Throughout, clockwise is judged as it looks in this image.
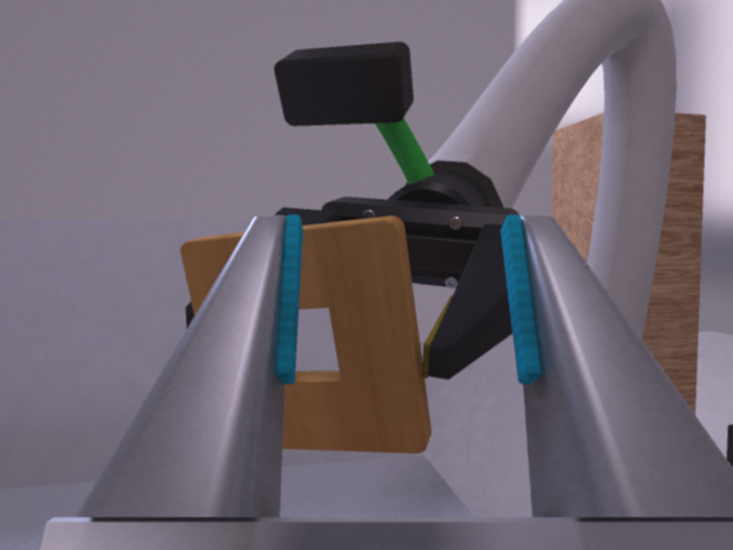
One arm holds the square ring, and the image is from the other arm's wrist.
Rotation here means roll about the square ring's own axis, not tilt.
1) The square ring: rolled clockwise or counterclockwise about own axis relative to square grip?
Counterclockwise
